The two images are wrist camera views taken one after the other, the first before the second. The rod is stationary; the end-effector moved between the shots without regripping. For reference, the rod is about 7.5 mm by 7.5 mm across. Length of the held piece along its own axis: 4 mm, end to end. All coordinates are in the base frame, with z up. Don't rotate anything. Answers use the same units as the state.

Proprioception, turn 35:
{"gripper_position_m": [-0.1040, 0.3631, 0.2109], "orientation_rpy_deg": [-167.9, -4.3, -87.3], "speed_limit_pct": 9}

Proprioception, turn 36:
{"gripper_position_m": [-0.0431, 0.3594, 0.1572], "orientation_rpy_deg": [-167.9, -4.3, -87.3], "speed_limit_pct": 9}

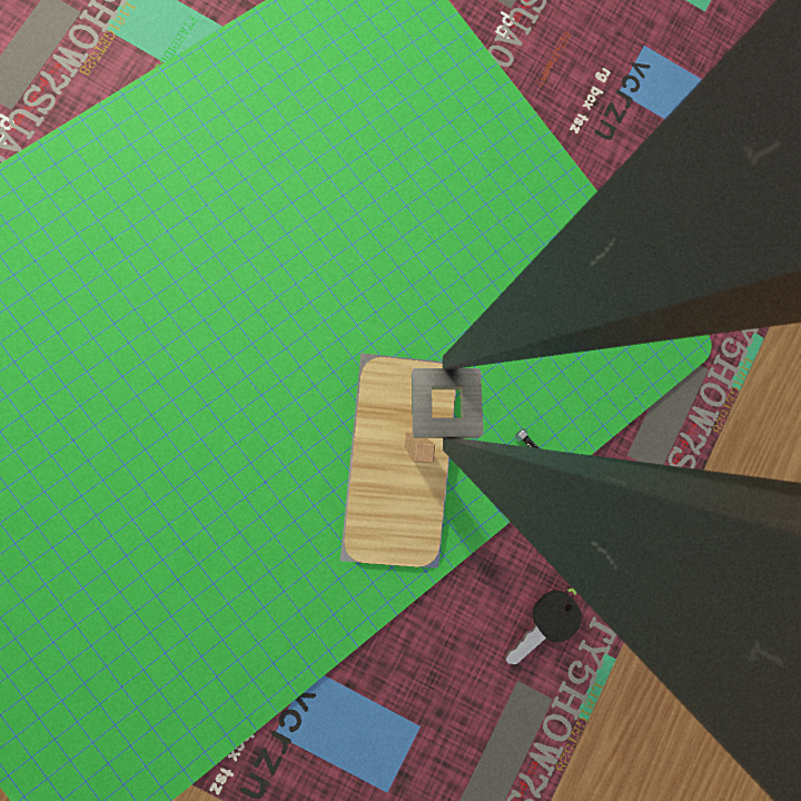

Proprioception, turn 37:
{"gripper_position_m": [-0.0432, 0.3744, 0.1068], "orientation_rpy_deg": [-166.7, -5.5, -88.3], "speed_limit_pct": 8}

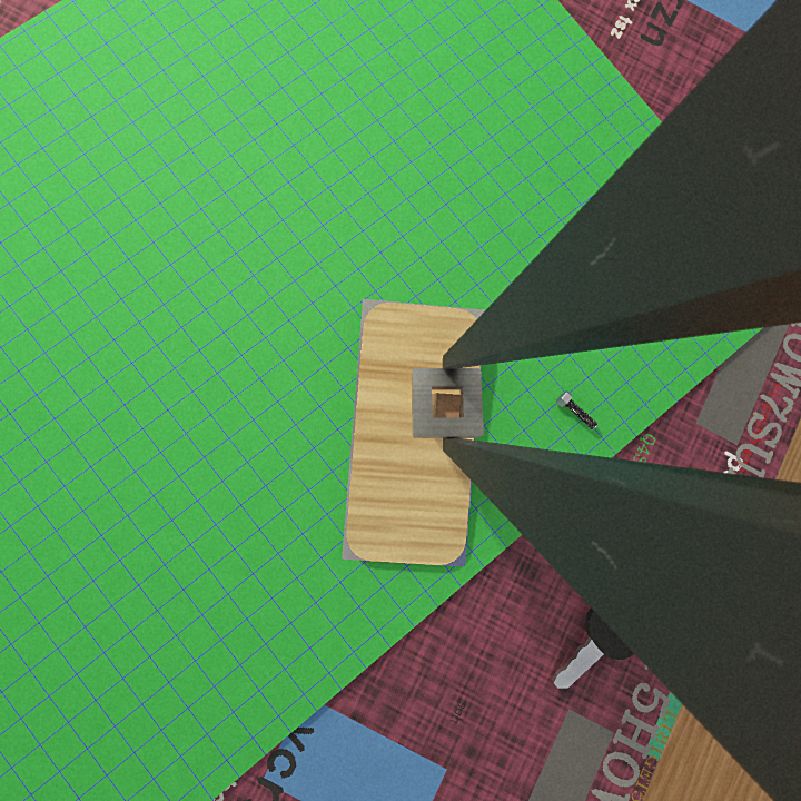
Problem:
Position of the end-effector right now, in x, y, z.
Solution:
[-0.0432, 0.3744, 0.1068]
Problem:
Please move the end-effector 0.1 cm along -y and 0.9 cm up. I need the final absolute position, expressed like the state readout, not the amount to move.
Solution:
[-0.0432, 0.3734, 0.1158]
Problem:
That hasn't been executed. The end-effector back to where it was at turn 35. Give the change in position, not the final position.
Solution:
[-0.0608, -0.0113, 0.1041]
